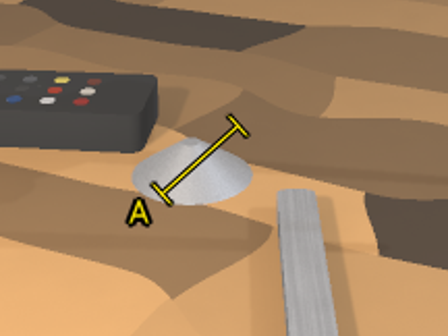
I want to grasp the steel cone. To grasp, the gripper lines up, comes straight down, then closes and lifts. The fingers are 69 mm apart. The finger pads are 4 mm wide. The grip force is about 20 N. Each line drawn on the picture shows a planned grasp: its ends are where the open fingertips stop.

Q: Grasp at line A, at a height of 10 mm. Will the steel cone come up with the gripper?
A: No.
